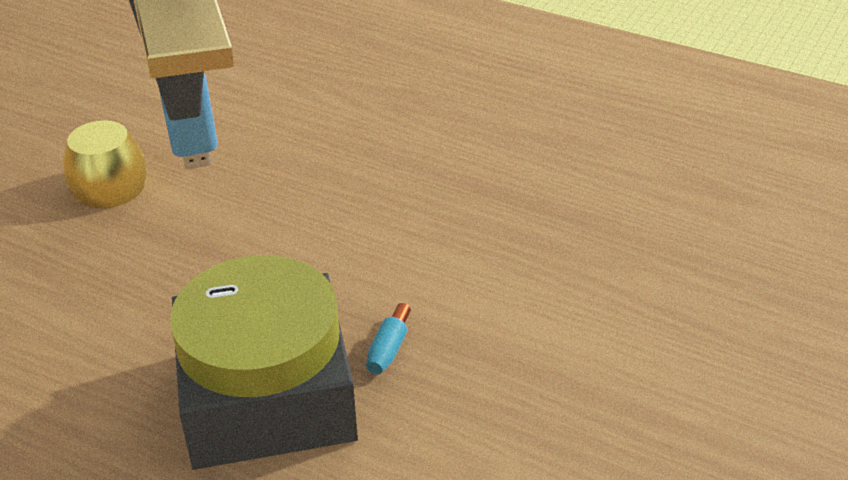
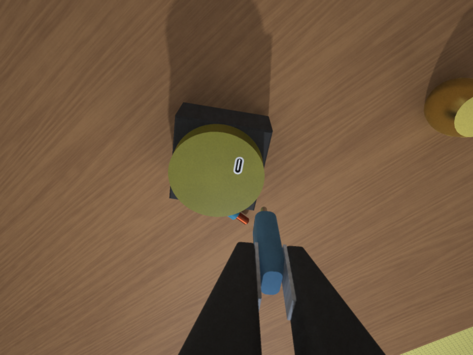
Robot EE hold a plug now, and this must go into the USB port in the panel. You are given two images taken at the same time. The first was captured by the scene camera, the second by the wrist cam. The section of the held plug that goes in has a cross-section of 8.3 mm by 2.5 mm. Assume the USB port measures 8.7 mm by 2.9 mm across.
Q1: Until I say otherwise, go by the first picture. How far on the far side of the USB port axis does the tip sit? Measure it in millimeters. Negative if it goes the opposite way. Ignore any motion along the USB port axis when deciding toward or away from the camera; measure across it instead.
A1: 10.2
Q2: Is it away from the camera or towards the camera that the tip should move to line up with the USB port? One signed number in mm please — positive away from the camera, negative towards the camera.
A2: -10.2
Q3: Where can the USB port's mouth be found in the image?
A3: [222, 291]
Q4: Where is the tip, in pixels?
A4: [198, 165]
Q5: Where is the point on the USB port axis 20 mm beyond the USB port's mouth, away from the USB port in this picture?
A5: [213, 244]
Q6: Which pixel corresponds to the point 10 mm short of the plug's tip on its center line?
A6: [193, 139]
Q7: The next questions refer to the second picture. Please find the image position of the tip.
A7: [262, 214]
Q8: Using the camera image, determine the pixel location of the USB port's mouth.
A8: [238, 165]
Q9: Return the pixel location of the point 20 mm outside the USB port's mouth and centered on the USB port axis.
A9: [238, 184]
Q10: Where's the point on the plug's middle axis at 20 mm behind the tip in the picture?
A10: [266, 247]
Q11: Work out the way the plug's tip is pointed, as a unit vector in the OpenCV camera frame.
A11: [0.01, -0.47, 0.88]
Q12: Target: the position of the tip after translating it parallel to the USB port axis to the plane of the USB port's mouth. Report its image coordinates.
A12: [257, 167]
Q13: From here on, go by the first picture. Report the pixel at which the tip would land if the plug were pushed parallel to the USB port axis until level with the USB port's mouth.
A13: [217, 271]
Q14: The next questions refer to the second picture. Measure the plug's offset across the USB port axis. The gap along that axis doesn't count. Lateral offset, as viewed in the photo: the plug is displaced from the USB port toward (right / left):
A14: Right
